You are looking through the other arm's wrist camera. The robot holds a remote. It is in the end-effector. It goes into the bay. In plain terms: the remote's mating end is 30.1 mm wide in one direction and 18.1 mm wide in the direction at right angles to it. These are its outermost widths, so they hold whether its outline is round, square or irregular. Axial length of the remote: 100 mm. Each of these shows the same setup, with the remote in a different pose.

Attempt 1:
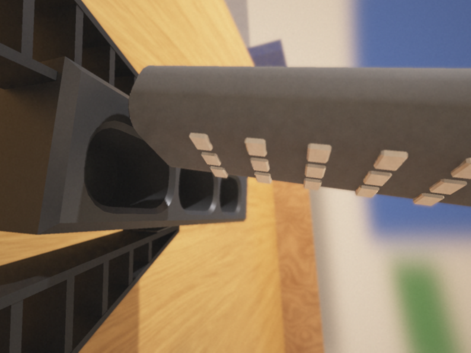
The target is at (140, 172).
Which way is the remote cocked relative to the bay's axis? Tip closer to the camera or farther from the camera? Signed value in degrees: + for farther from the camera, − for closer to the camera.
-2

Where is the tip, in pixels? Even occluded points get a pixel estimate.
(162, 121)

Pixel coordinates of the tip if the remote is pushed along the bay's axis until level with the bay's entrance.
(145, 123)

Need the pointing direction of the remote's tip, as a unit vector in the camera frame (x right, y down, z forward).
[-0.95, -0.13, 0.27]

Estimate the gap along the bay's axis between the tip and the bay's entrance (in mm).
5 mm

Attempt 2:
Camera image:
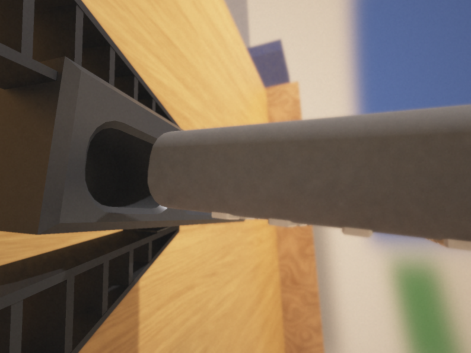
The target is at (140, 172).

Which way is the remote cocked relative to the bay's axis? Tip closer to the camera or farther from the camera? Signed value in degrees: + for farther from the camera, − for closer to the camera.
11

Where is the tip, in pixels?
(190, 174)

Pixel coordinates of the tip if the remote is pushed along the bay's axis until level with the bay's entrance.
(148, 175)

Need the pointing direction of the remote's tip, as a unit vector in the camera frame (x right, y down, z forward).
[-0.86, -0.02, 0.51]

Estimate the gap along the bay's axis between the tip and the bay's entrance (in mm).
13 mm

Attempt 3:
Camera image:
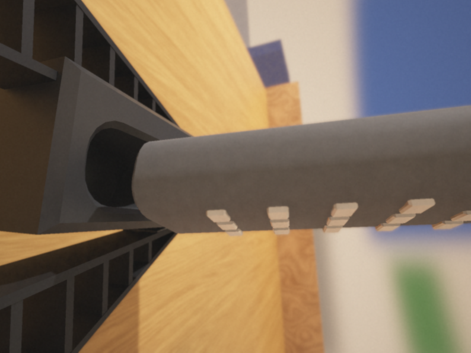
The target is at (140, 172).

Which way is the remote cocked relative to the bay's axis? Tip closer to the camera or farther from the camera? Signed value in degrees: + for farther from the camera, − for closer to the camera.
-8

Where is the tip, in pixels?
(163, 192)

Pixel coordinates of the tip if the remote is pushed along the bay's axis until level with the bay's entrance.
(139, 191)

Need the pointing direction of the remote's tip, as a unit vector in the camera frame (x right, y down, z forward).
[-0.98, 0.08, 0.19]

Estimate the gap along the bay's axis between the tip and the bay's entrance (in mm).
8 mm

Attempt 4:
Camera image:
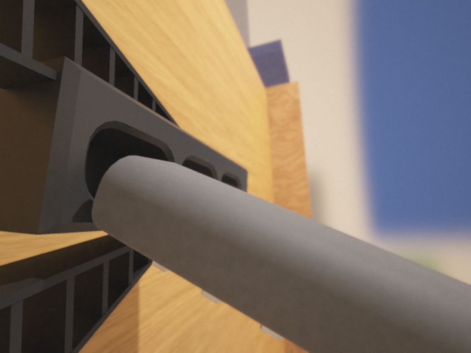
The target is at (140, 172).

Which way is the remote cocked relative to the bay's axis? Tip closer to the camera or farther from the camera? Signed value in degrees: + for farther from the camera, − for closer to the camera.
0

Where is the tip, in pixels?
(142, 191)

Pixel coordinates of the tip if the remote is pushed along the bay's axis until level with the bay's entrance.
(132, 191)

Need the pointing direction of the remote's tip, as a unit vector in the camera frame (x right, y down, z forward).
[-0.88, -0.35, 0.33]

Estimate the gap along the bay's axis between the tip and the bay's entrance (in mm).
3 mm

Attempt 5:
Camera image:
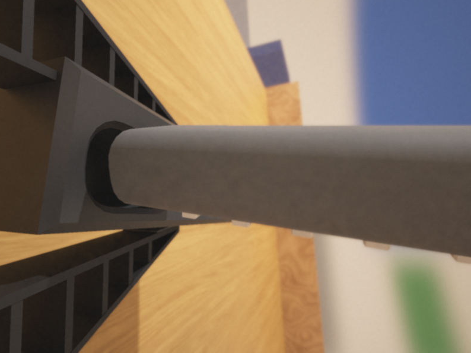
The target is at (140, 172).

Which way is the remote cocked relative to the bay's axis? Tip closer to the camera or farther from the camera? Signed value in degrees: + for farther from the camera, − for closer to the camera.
3

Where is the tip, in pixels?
(152, 161)

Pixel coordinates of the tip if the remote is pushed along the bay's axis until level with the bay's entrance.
(142, 161)

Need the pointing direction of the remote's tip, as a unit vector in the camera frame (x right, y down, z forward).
[-0.92, -0.08, 0.38]

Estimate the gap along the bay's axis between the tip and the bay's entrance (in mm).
3 mm

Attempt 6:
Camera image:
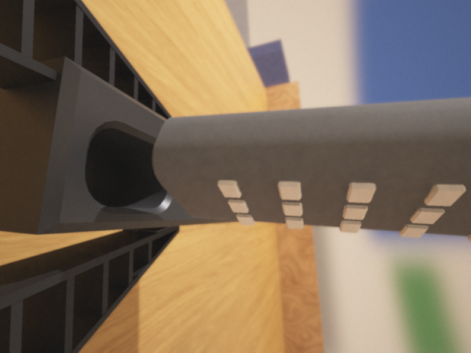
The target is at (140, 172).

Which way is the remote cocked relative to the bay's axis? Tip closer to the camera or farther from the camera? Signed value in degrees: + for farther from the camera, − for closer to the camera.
-2

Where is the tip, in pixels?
(182, 171)

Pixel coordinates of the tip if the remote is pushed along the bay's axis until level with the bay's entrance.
(147, 171)

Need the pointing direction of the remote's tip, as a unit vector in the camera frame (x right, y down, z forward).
[-0.95, -0.01, 0.30]

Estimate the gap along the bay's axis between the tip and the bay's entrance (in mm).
12 mm

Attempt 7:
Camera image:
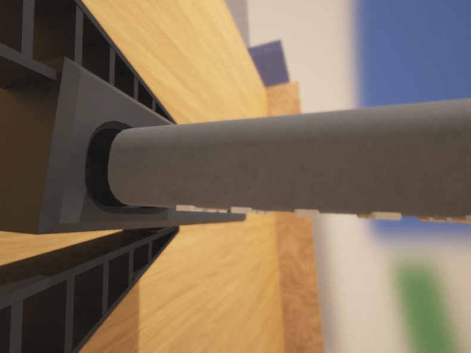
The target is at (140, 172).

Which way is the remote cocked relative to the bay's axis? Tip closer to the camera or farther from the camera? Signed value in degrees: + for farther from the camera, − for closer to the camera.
0

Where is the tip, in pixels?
(149, 172)

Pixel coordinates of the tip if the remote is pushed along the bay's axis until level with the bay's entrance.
(140, 172)

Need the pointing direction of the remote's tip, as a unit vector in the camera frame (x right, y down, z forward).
[-0.94, 0.01, 0.33]

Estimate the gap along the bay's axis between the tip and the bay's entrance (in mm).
3 mm

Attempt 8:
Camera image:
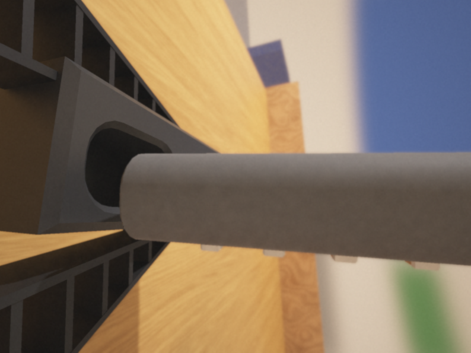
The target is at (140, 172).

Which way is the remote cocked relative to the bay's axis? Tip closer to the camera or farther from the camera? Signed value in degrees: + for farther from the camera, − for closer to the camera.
-7

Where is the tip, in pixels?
(157, 194)

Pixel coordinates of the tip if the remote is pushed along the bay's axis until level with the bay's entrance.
(129, 193)

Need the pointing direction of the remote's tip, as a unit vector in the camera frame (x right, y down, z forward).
[-0.97, -0.01, 0.22]

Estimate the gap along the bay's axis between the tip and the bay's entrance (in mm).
8 mm
